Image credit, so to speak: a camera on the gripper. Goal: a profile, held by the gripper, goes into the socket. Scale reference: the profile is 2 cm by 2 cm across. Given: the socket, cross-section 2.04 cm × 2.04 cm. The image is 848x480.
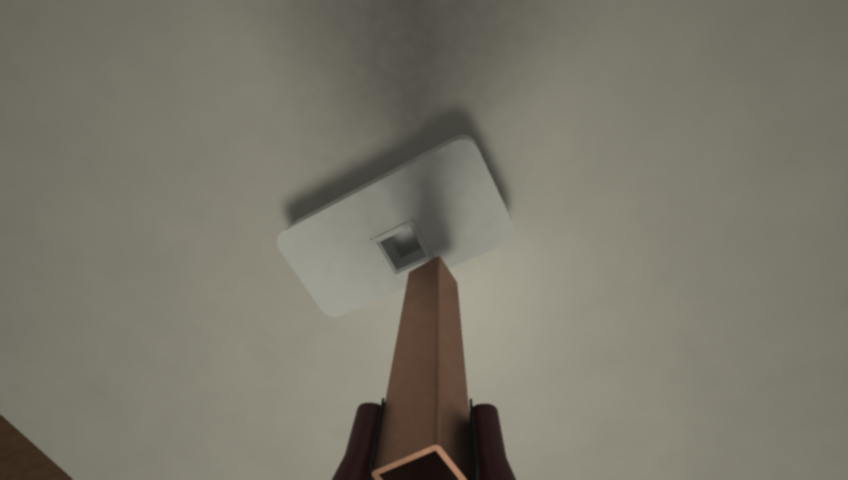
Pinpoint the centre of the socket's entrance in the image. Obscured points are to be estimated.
[402, 250]

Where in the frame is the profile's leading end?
[433, 278]

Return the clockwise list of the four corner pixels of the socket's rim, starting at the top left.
[379, 242], [409, 228], [426, 257], [396, 271]

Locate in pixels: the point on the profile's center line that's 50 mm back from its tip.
[430, 332]

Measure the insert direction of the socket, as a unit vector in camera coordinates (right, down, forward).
[0.08, -0.36, 0.93]

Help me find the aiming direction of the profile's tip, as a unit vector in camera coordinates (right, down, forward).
[0.04, -0.35, 0.94]

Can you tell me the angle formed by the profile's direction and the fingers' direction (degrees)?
0 deg

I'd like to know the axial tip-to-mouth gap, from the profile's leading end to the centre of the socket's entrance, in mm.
19.3 mm

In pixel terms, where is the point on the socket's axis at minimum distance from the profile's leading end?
[398, 264]

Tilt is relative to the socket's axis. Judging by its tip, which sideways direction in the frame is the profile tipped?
Left

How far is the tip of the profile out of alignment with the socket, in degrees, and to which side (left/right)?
2 degrees, left

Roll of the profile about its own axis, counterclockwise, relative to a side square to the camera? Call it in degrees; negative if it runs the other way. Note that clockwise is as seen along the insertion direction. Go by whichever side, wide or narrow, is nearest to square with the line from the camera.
+34

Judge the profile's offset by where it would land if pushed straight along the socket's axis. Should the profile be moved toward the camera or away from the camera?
toward the camera

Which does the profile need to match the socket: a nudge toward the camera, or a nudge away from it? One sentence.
It needs a nudge toward the camera.

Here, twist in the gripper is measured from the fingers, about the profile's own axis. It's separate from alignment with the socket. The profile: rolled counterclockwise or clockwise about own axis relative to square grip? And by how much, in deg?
Counterclockwise, 30 deg

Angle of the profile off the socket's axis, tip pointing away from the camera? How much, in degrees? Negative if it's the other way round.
+1

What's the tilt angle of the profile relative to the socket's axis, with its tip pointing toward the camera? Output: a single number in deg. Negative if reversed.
-1

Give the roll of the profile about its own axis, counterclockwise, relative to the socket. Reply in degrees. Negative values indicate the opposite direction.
+4

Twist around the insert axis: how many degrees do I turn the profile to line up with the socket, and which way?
4°, clockwise
